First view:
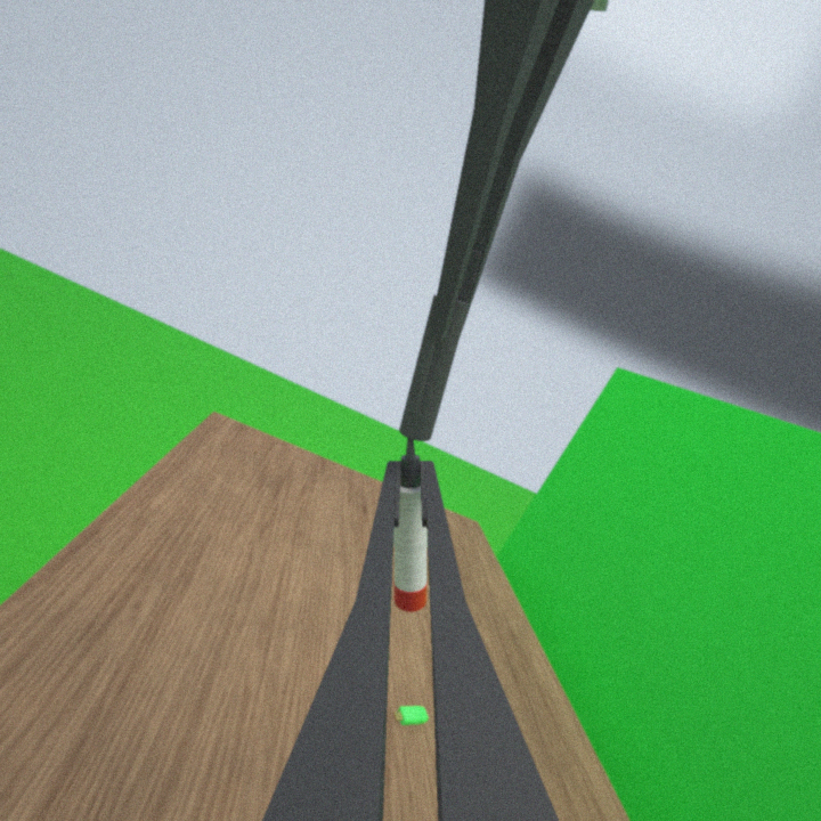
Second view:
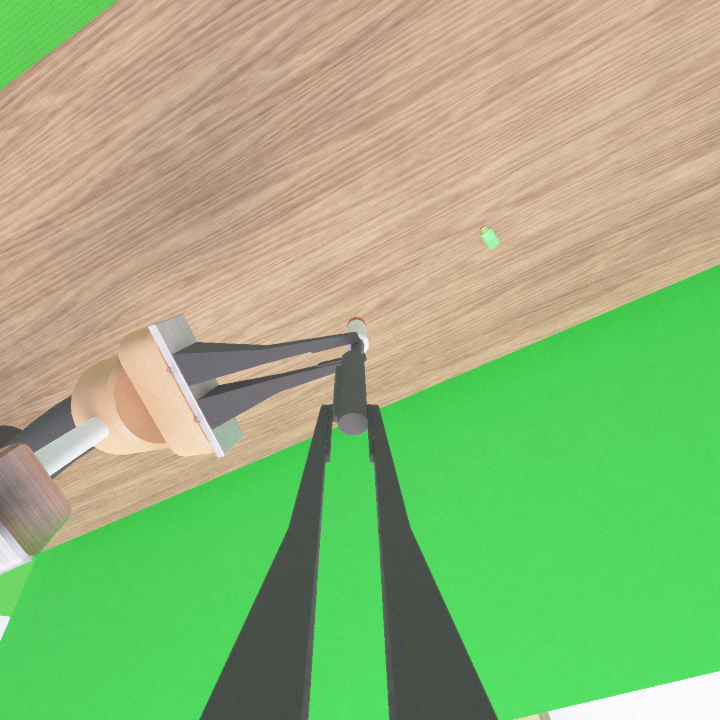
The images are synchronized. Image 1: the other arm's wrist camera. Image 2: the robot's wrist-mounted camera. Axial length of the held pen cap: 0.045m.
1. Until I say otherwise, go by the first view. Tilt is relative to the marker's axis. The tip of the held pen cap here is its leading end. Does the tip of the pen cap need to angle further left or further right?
Further right
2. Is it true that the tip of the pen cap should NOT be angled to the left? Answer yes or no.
yes
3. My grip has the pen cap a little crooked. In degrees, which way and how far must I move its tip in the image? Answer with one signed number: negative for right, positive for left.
-14°
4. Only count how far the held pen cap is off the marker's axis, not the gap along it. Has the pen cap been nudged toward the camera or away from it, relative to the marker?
Toward it
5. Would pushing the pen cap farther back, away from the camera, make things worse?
No
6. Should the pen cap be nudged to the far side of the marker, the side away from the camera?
Yes
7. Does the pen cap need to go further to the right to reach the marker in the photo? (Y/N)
N
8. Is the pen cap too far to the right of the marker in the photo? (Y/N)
Y
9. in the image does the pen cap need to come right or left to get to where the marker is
left
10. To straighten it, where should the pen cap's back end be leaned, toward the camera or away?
It should be leaned away from the camera.
